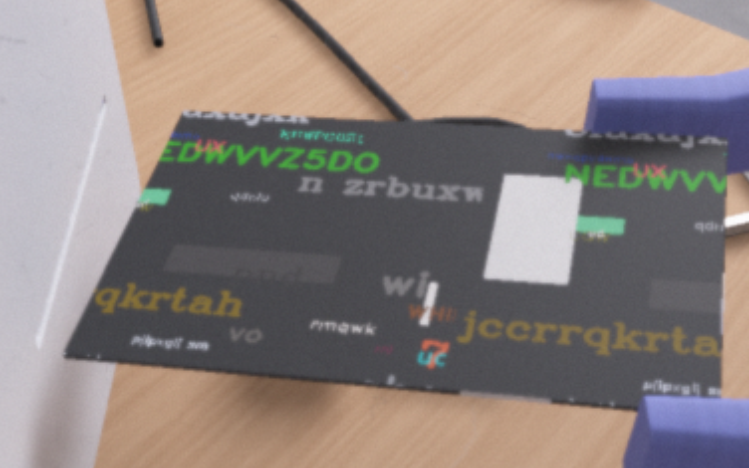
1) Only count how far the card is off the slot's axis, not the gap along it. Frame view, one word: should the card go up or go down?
up
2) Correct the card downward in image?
No
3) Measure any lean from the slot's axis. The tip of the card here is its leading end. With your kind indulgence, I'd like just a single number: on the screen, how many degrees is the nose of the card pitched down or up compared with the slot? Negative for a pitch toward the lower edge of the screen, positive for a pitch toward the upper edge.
+2°
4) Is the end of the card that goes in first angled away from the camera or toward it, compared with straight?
away
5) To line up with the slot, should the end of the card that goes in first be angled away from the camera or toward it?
toward
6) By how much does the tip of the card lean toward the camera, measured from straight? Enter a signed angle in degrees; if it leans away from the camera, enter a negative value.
-12°
